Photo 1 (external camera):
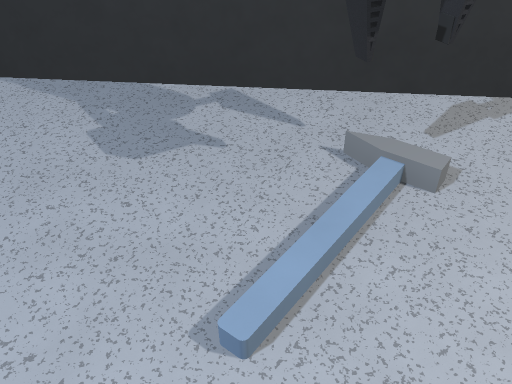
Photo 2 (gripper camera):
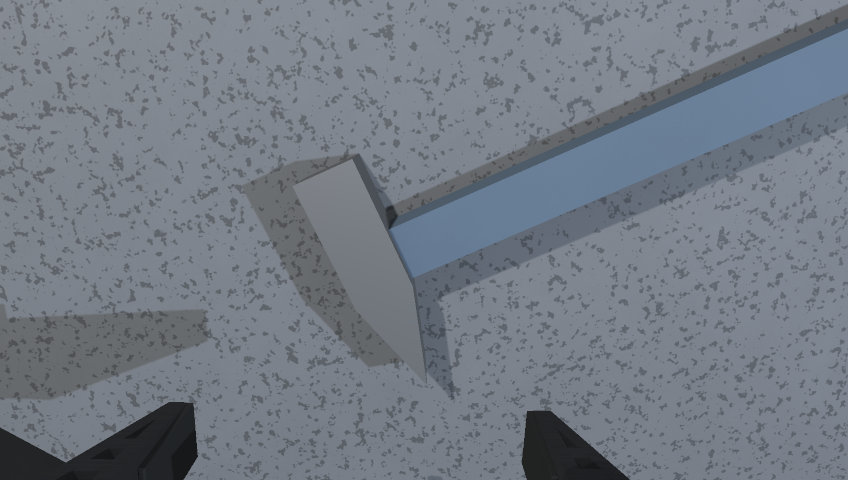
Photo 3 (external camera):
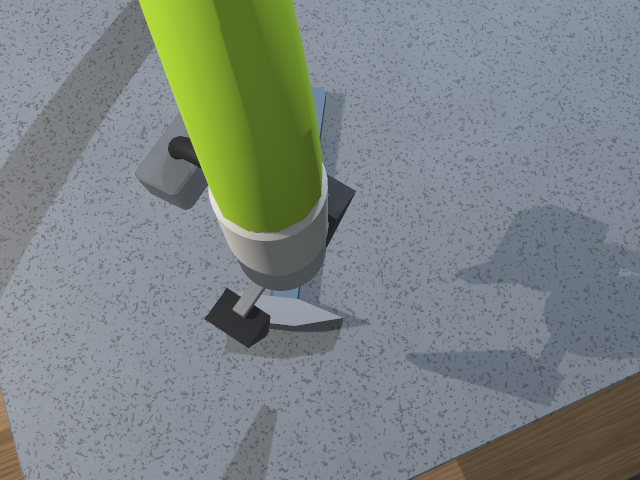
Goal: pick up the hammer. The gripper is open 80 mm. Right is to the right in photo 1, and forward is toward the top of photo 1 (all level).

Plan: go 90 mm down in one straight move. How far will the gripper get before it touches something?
All the way
